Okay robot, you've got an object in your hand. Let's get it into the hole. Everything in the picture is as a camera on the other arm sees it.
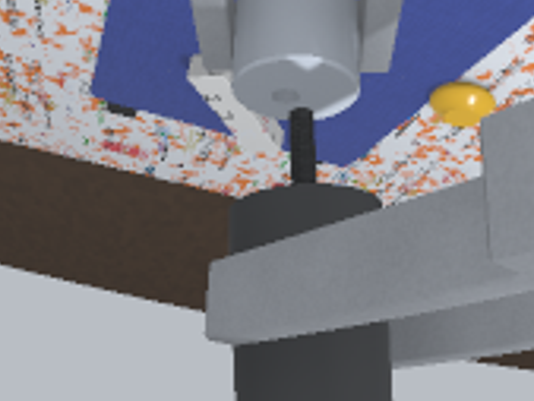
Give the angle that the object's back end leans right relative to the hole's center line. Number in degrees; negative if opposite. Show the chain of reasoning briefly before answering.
Tip at [300, 112]
50 mm back along its center line: [311, 332]
If it were straight, that would be at [297, 331]
The difference has a component of 13.8 px right
At about 4.91 px/mm, that's 13.8 / 4.91 = 2.8 mm
Its back end leans asin(2.8 / 50) = 3° that way, so its tip points left
Answer: 3
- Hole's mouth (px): [285, 96]
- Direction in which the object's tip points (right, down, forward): [-0.03, -0.93, 0.37]
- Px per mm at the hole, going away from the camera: 2.1
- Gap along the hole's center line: 5.0 mm
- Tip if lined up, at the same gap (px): [285, 115]
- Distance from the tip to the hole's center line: 3.8 mm
